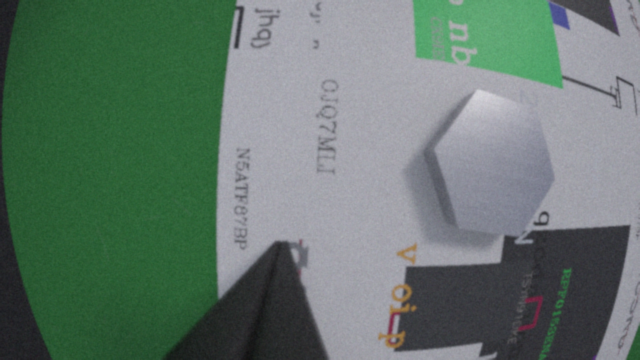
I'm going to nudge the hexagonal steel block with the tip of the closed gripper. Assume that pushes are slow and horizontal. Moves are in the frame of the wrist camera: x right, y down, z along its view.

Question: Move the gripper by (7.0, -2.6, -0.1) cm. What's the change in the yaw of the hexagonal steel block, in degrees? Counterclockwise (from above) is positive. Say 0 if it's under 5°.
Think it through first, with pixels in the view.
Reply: The push goes from (282, 247) to (458, 180).
In the view, it goes mostly right.
The center of mass is at (494, 165).
The push's line passes through the center of mass.
Pushing right, through the center of mass, slides it with almost no turn.
Answer: 0

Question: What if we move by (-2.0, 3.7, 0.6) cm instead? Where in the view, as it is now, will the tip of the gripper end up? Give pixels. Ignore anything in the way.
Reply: (242, 323)

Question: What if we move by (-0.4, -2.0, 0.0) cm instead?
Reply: (271, 195)

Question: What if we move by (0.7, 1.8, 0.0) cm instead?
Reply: (301, 290)

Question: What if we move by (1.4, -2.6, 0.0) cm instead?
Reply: (317, 179)
